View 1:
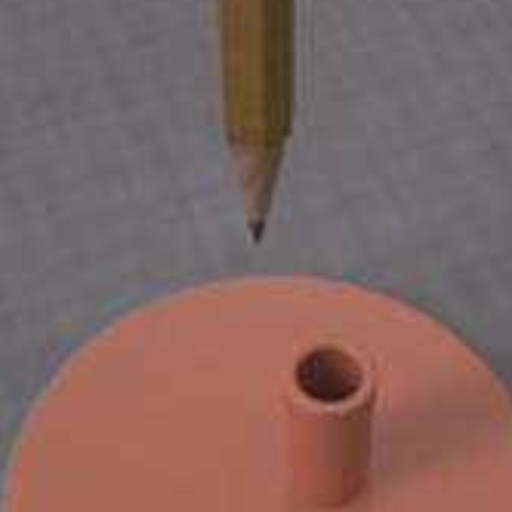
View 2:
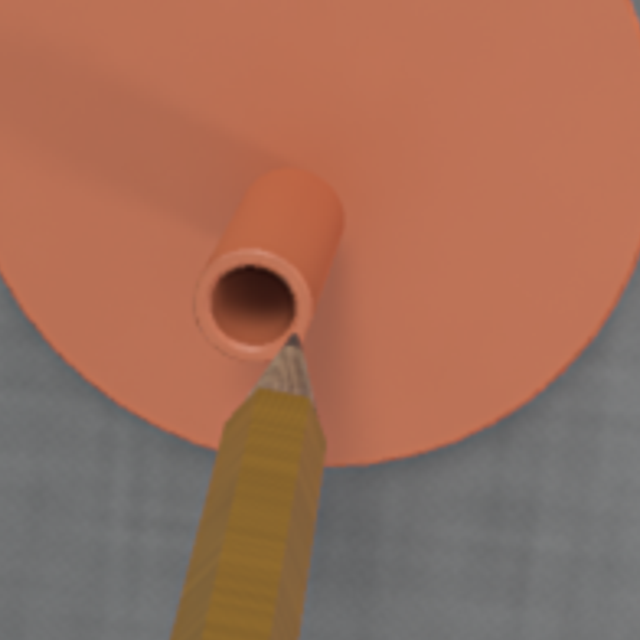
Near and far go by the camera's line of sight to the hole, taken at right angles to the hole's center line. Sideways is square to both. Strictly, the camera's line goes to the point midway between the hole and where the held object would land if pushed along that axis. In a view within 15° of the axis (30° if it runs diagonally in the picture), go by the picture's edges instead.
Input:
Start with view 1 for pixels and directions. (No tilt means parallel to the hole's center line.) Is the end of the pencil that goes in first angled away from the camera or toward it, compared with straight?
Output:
toward

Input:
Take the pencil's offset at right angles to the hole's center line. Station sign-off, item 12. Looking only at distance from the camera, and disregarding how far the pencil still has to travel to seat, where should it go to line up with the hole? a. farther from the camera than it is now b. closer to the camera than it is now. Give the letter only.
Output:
b

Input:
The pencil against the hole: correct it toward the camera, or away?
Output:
toward the camera

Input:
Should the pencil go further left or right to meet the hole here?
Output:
right

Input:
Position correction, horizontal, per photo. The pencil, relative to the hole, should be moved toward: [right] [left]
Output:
Right

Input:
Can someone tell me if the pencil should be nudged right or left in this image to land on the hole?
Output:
It should be nudged right.
